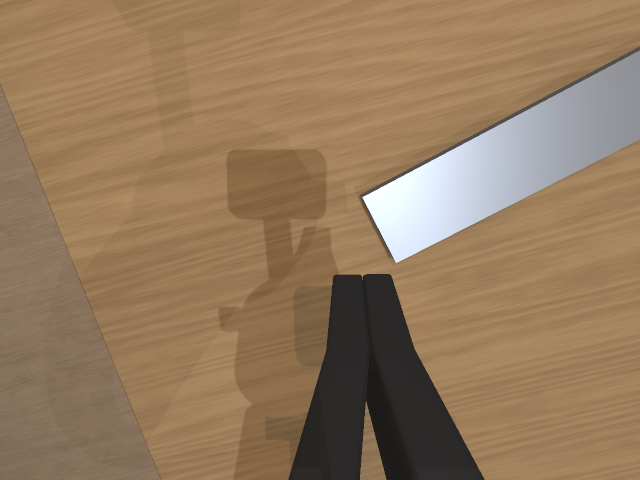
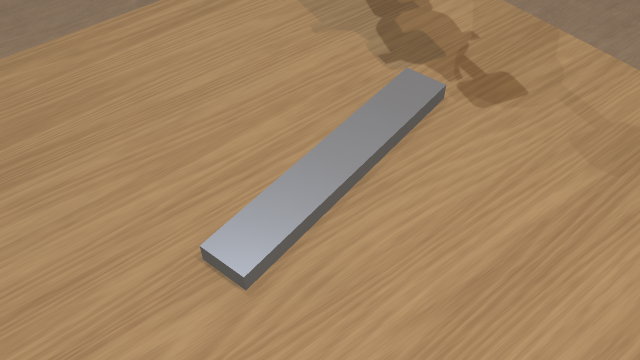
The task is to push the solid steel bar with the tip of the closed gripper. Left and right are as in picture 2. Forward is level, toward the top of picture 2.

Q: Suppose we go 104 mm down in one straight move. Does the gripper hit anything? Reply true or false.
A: false
